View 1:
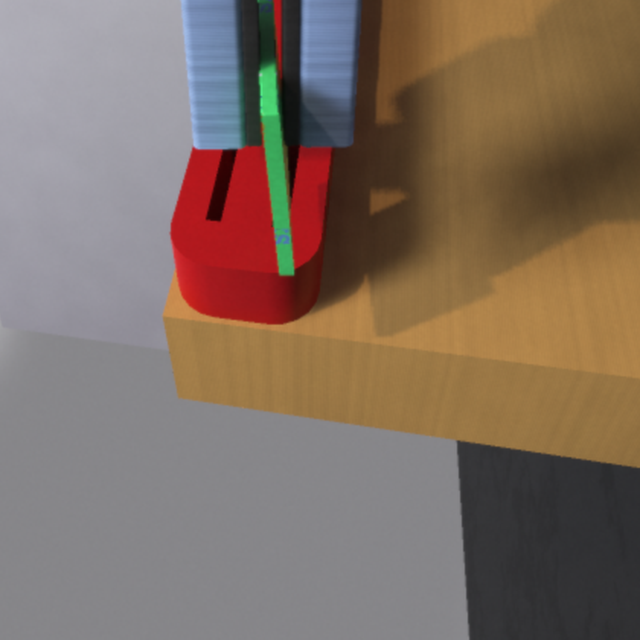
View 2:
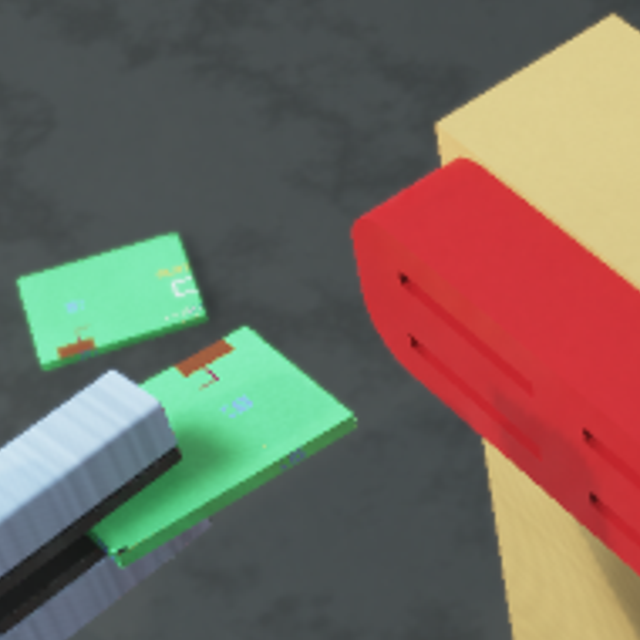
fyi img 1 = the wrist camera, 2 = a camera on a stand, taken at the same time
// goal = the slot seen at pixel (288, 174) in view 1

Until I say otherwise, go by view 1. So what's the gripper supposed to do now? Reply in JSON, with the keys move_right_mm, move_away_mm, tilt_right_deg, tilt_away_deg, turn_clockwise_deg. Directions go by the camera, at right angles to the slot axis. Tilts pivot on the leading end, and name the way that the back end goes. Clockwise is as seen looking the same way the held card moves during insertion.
{"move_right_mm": 0.8, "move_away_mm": 18.6, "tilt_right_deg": 3, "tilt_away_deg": 1, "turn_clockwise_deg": 9}
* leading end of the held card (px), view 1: (283, 209)
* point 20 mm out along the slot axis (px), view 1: (287, 90)
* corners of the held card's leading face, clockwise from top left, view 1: (274, 152), (287, 151), (294, 275), (279, 276)
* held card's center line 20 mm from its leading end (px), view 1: (274, 115)
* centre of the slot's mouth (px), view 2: (474, 396)
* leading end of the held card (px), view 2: (300, 375)
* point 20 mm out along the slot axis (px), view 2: (339, 490)
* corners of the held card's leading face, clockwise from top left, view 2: (246, 325), (354, 413), (357, 427), (250, 338)
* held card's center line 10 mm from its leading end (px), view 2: (230, 415)
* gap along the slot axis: 12.2 mm
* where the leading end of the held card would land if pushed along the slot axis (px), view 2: (381, 322)
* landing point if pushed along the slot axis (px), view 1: (284, 258)
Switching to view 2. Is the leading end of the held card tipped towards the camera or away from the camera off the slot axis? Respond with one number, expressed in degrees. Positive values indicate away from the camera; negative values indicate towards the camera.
1.3
